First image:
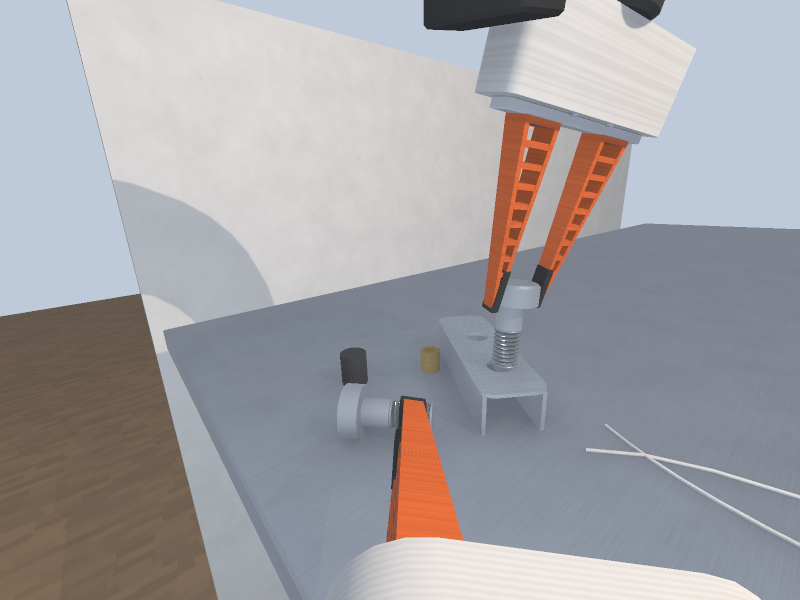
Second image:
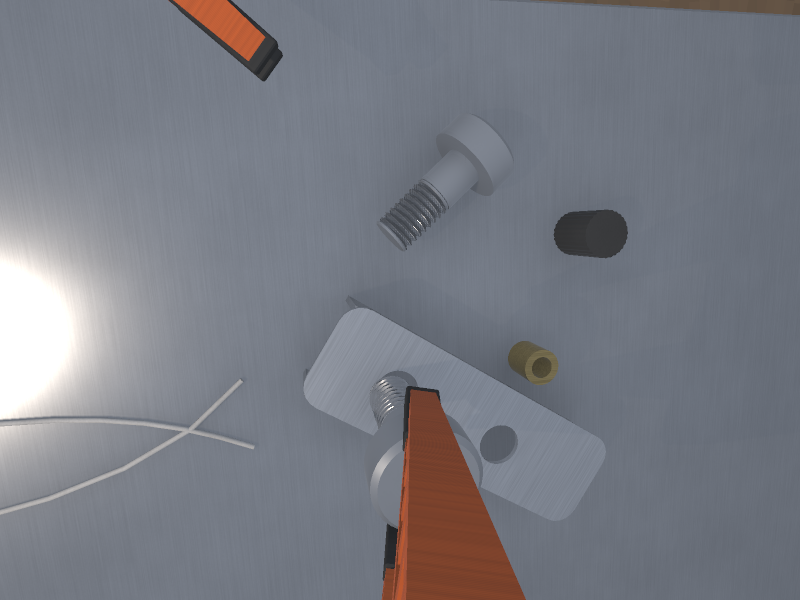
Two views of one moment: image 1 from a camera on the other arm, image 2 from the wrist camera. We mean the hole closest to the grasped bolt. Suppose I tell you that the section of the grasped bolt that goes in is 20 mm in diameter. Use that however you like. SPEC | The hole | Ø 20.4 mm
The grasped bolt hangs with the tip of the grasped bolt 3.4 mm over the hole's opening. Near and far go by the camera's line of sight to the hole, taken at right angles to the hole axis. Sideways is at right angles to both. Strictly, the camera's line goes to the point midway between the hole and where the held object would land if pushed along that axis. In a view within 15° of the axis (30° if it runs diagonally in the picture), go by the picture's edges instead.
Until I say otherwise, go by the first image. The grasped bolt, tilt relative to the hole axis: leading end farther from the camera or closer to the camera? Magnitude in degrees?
Closer, 5°
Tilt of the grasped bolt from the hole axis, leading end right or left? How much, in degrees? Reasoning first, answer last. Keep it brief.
Leading end at (503, 363)
50 mm back along its center line: (511, 301)
If it were straight, that would be at (507, 302)
The difference has a component of 4.3 px right
At about 1.41 px/mm, that's 4.3 / 1.41 = 3.0 mm
Its back end leans asin(3.0 / 50) = 3° that way, so its leading end points left
Answer: Left, 3°
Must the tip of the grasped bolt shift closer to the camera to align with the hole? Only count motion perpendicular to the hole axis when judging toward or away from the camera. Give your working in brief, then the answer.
The first image: leading end at (503, 363), hole at (499, 365)
The second image: leading end at (390, 394), hole at (397, 391)
Let g be the gap along the axis, d the offset away from the first image's camera, and s the offset to the right in the first image
s ≈ 3.0 mm
In the first image it looks 1.9 mm out along the axis: 0.89 g + 0.45 d = 1.9
In the second image it looks -0.6 mm out along the axis: 0.4 g + 0.91 d + 0.13 s = -0.6
Solving: g = 3.5 mm, d = -2.6 mm
Answer: No
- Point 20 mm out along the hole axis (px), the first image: (500, 342)
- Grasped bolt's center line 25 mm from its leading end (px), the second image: (402, 422)
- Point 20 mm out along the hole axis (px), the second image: (406, 408)
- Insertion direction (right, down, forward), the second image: [-0.21, -0.15, 0.97]
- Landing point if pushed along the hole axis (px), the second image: (388, 392)
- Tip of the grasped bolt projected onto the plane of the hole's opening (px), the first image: (503, 367)
